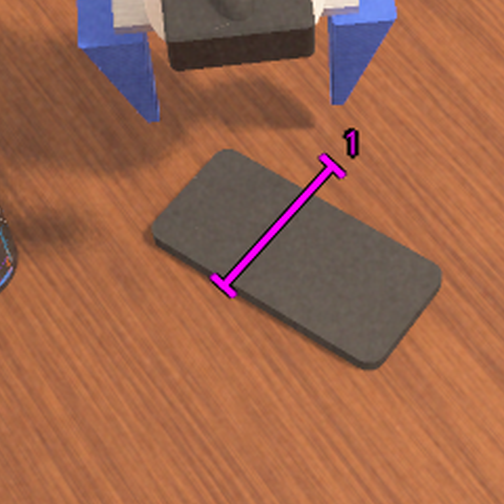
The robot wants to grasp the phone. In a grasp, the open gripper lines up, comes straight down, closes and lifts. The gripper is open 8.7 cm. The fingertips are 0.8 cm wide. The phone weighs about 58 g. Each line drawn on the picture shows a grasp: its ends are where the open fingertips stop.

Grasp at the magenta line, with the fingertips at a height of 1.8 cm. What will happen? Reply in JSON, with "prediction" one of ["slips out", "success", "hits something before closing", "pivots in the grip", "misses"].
{"prediction": "misses"}
